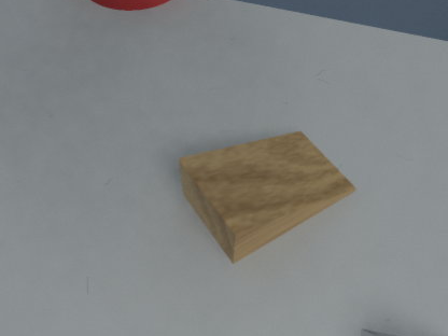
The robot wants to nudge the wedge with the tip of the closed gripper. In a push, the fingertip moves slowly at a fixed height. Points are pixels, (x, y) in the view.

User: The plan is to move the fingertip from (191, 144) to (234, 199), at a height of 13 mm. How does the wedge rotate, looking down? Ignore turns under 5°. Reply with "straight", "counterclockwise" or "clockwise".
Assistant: counterclockwise
